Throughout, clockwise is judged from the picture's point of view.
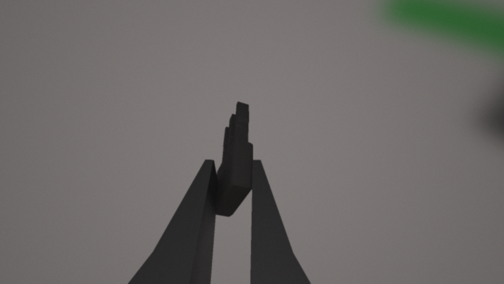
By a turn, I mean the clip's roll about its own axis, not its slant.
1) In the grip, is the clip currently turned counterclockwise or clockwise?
Clockwise

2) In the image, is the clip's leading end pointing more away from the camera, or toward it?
Away

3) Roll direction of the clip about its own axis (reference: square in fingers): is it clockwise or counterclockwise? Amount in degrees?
22 degrees clockwise
